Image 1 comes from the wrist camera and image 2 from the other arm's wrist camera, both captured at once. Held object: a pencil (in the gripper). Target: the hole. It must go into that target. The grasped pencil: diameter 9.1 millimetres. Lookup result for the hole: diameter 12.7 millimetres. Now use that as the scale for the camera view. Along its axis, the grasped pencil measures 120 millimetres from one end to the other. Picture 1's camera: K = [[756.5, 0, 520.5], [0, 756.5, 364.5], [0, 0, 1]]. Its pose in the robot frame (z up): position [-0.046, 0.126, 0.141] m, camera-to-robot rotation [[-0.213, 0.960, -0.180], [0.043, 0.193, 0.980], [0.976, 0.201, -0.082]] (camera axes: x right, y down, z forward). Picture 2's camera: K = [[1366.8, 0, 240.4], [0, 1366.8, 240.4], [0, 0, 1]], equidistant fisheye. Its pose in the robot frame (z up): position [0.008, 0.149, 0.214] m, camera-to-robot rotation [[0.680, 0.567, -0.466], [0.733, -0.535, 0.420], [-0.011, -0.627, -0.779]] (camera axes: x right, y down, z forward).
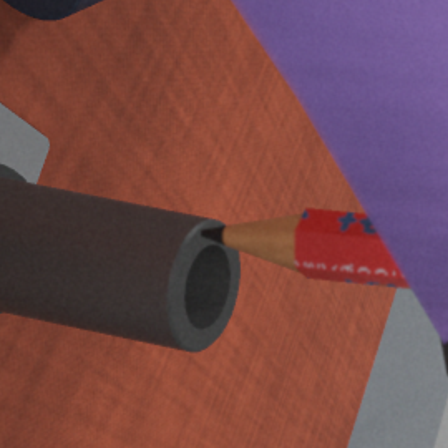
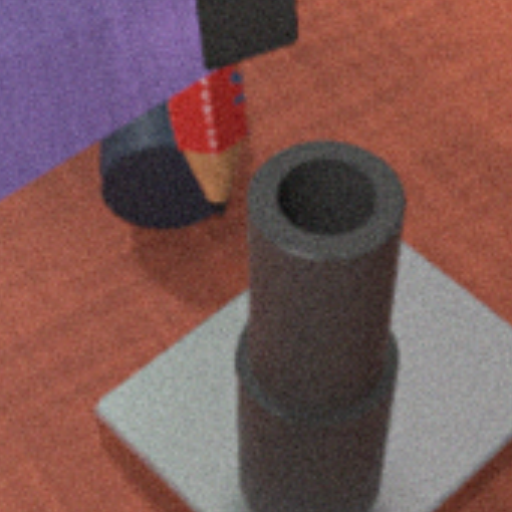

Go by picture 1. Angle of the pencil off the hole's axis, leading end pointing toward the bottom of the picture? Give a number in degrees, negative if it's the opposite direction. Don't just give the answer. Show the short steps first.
Leading end at (202, 233)
10 mm back along its center line: (276, 240)
If it were straight, that would be at (275, 247)
The difference has a component of 7.2 px toward the top of the picture
At about 7.8 px/mm, that's 7.2 / 7.8 = 0.9 mm
Its tail end leans asin(0.9 / 10) = 5° that way, so its leading end points toward the bottom of the picture
So: 5

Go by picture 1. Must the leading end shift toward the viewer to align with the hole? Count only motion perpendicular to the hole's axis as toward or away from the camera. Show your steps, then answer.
Picture 1: leading end at (202, 233), hole at (208, 287)
Picture 2: leading end at (220, 214), hole at (326, 196)
Let g be the gap along the axis, d the offset away from picture 1's camera, and s the offset downward in picture 1
s ≈ -7.1 mm
In picture 1 it looks -2.0 mm out along the axis: 0.89 g + 0.47 d + 0.02 s = -2.0
In picture 2 it looks -12.5 mm across the axis (right is positive): 0.49 d + 0.87 s = -12.5
Solving: g = 4.7 mm, d = -12.9 mm
So: no
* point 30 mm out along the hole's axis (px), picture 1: (404, 327)
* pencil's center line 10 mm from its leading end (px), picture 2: (213, 154)
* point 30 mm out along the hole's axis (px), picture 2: (336, 16)
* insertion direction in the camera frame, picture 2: [0.01, 0.63, 0.78]
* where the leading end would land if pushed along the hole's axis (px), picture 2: (221, 239)
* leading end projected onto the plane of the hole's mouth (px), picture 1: (168, 226)

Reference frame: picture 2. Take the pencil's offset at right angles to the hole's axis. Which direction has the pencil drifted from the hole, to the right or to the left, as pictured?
It has drifted to the left.

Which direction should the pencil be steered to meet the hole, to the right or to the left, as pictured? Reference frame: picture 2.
It should be steered to the right.
